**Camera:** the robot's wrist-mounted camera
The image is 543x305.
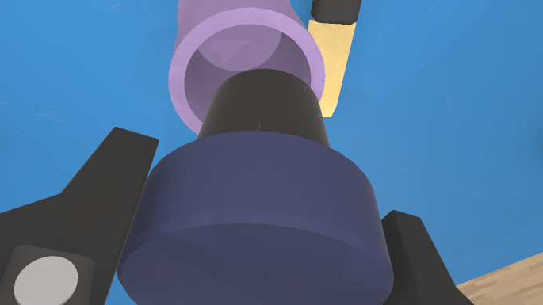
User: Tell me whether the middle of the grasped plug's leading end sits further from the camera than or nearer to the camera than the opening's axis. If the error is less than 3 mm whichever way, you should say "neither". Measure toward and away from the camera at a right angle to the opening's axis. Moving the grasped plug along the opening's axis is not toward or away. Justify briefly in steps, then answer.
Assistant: Leading end at (265, 114), opening at (249, 86)
Gap along the axis ≈ 3.6 mm
Pushed straight in, it lands at (263, 107)
Its miss has a component of 23.2 px further from the camera
Scale that way ≈ 3.6 px/mm
Offset = 23.2 / 3.6 = 6.4 mm
So: Further

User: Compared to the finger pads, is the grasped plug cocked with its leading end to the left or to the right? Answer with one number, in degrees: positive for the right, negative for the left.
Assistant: 1

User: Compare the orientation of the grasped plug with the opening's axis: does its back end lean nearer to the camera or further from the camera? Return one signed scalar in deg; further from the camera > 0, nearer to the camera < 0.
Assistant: 7

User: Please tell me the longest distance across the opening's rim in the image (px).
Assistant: 127

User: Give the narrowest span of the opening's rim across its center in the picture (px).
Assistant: 113

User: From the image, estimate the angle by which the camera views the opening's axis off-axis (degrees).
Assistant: 28

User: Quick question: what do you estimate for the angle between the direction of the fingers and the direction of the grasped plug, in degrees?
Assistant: 3

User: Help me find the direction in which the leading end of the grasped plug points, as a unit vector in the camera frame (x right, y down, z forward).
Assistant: [0.03, -0.67, 0.75]

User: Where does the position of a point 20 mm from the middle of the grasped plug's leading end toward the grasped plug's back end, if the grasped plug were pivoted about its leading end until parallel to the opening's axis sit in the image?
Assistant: (278, 169)

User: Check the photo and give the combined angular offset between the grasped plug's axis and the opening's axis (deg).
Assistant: 13
